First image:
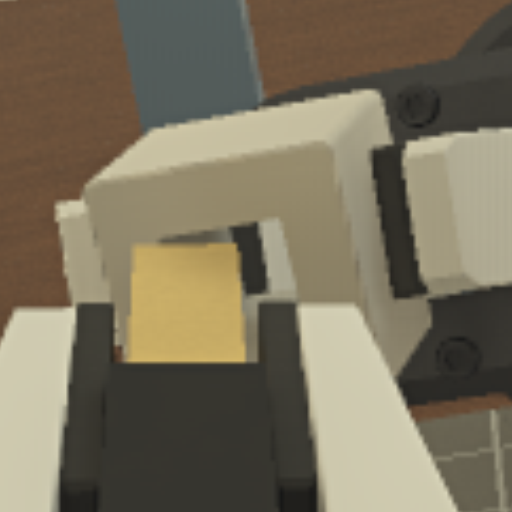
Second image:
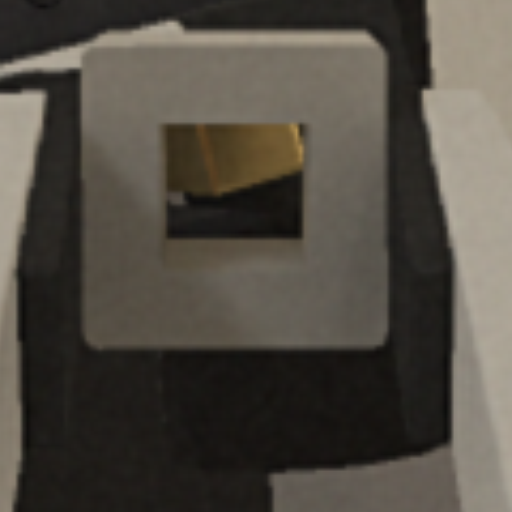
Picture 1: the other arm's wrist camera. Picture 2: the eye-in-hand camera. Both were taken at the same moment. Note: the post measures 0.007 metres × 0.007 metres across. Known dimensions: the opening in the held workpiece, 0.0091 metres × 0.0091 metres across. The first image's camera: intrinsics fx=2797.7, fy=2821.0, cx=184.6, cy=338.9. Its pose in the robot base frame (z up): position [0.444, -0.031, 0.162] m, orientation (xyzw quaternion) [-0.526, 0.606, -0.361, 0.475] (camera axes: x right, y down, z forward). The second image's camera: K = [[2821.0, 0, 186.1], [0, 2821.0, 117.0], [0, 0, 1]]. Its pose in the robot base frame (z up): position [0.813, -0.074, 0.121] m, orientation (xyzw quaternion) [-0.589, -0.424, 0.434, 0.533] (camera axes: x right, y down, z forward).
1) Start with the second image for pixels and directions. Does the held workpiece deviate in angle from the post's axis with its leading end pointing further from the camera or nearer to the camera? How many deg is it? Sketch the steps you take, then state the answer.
Leading end at x=234, y=171
10 mm back along its center line: x=234, y=187
If it were straight, that would be at x=278, y=174
The difference has a component of 41.1 px nearer to the camera
At about 15.16 px/mm, that's 41.1 / 15.16 = 2.7 mm
Its rear end leans asin(2.7 / 10) = 16° that way, so its leading end points further from the camera
So: Further, 16 degrees

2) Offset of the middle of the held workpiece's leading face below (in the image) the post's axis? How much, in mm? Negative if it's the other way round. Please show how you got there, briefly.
Leading end at x=234, y=171, post at x=250, y=132
Gap along the axis ≈ 5.5 mm
Pushed straight on, it lands at x=212, y=170
Its miss has a component of 38.7 px toward the bottom of the picture
Scale that way ≈ 14.55 px/mm
Offset = 38.7 / 14.55 = 2.7 mm
So: 2.7

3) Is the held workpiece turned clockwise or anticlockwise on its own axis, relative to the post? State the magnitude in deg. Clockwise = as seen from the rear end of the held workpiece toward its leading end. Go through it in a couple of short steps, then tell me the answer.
Across its leading end, its midline runs from x=94, y=172 to x=374, y=170
Matched to the post, that would run from x=98, y=205 to x=370, y=137
So it's rolled about 14° clockwise
So: Clockwise, 14 degrees

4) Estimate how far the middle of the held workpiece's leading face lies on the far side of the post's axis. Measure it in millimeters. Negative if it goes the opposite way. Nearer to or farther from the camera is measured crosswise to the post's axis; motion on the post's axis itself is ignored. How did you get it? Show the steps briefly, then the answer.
The second image: leading end at x=234, y=171, post at x=250, y=132
The first image: leading end at x=233, y=290, post at x=186, y=292
Let g be the gap along the axis, d the offset away from the second image's camera, and s the offset downward in the second image
s ≈ 2.7 mm
In the second image it looks -1.0 mm out along the axis: 0.28 g + 0.96 d - 0.02 s = -1.0
In the first image it looks 0.1 mm out along the axis: 0.31 g - 0.28 d - 0.91 s = 0.1
Solving: g = 5.8 mm, d = -2.7 mm
So: -2.7
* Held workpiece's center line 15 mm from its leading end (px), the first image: x=287, y=231
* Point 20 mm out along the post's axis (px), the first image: x=185, y=207
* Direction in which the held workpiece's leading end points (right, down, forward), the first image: [-0.28, 0.31, -0.91]
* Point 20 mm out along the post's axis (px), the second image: x=341, y=134
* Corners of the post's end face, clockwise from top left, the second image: x=198, y=101, x=280, y=79, x=302, y=163, x=220, y=186
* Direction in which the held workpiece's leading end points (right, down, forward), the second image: [0.02, -0.08, 1.00]
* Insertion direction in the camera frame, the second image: [-0.26, 0.00, 0.97]
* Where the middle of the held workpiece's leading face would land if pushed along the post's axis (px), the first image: x=234, y=316

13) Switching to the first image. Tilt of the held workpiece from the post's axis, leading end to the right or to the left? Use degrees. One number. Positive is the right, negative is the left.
-17

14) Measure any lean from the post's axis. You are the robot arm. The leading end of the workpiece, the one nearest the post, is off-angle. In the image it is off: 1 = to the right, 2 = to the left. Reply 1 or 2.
2
